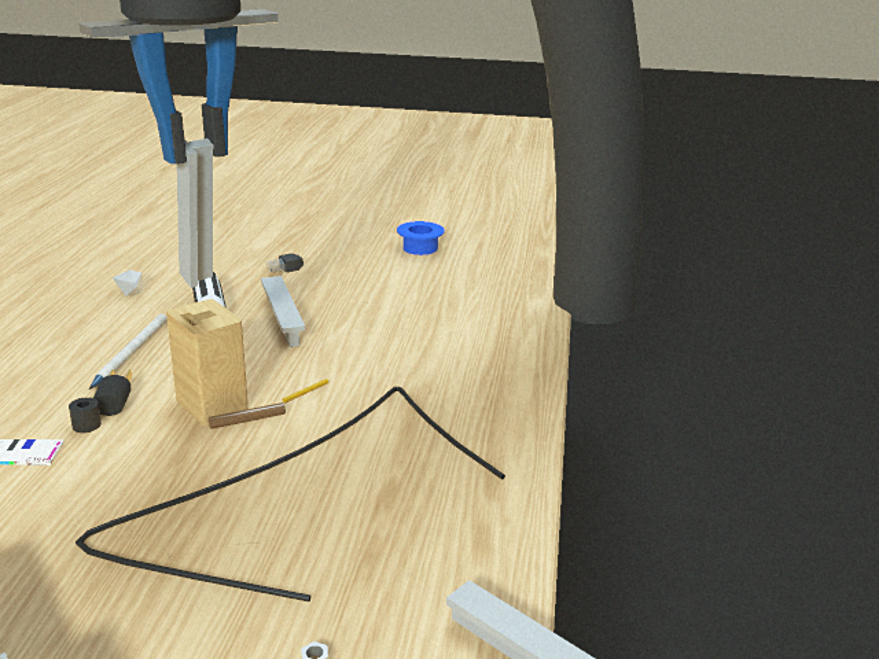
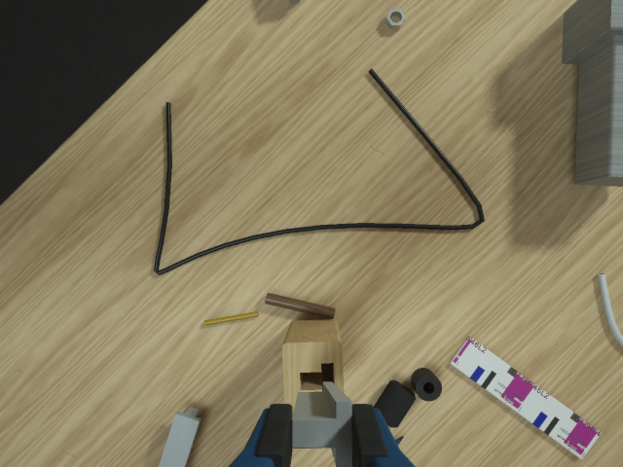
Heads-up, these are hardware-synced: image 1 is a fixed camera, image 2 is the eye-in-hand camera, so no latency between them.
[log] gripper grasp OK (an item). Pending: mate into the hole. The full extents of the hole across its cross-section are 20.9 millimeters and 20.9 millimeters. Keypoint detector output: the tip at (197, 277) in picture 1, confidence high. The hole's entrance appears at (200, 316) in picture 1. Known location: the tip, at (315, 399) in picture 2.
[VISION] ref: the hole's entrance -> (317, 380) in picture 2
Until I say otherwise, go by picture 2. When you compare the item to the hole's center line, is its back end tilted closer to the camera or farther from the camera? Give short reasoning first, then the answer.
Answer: Tip at (315, 399)
50 mm back along its center line: (317, 411)
If it were straight, that would be at (313, 444)
The difference has a component of 31.6 px closer to the camera
At about 2.39 px/mm, that's 31.6 / 2.39 = 13.2 mm
Its back end leans asin(13.2 / 50) = 15° that way, so its tip points farther from the camera
Answer: Closer
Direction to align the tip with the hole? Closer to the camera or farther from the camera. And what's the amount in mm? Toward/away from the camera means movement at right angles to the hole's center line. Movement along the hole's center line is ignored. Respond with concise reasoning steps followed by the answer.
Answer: Picture 2: tip at (315, 399), hole at (317, 380)
Picture 1: tip at (197, 277), hole at (200, 316)
Let g be the gap along the axis, d the offset away from picture 2's camera, and s the offset to the right in picture 2
s ≈ -0.9 mm
In picture 2 it looks 9.6 mm out along the axis: 0.31 g + 0.95 d + 0.01 s = 9.6
In picture 1 it looks 26.9 mm out along the axis: 0.9 g + 0.41 d - 0.15 s = 26.9
Solving: g = 29.5 mm, d = 0.5 mm
Answer: Closer, 0.5 mm
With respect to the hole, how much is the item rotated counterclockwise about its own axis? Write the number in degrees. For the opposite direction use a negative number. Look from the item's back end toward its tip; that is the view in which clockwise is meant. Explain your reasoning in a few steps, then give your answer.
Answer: Across its tip, its midline runs from (298, 399) to (332, 399)
Matched to the hole, that would run from (298, 400) to (332, 399)
So it's rolled about 2° clockwise
Answer: -2
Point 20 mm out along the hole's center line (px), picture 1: (197, 290)
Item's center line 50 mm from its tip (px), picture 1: (197, 217)
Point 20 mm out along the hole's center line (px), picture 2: (317, 392)
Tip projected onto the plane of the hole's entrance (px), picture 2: (315, 381)
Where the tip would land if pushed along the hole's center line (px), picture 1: (201, 316)
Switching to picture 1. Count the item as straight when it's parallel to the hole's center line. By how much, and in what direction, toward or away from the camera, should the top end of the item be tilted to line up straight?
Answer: 15° away from the camera
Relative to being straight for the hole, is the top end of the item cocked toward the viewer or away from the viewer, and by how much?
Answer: Toward the viewer, 15°
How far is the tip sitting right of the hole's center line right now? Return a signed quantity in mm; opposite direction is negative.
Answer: 0.7
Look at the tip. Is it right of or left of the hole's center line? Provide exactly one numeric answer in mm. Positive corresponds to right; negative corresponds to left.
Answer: 0.7
